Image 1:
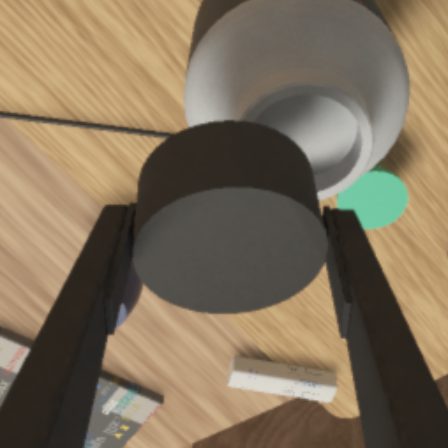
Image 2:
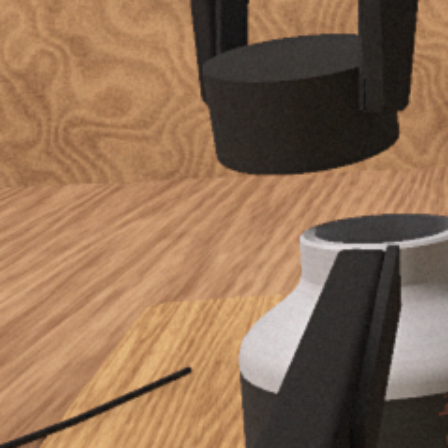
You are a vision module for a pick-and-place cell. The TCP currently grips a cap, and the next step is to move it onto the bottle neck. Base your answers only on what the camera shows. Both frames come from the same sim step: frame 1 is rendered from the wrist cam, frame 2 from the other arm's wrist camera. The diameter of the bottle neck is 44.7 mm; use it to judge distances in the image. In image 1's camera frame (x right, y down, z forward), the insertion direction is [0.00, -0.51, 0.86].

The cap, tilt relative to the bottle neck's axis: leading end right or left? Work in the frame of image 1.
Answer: Left
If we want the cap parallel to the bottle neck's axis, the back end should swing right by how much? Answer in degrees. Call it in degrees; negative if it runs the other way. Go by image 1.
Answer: -3
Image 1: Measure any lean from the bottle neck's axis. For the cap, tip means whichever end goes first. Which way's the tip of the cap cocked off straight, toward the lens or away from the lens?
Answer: Toward
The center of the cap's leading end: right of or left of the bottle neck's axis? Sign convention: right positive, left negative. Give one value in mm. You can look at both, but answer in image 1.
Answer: -24.1
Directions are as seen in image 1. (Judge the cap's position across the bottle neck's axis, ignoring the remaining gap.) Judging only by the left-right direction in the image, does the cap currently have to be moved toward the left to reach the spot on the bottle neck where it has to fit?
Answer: No
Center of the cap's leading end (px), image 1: (226, 187)
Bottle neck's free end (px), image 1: (304, 146)
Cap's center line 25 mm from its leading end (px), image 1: (231, 256)
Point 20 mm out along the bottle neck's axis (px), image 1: (309, 182)
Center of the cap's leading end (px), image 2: (309, 144)
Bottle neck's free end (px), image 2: (383, 228)
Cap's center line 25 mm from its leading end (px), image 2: (297, 57)
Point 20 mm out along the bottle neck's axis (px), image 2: (379, 155)
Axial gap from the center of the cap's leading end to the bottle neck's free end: 22.2 mm
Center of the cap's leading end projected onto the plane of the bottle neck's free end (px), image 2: (314, 222)
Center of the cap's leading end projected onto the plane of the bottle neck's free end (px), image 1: (227, 147)
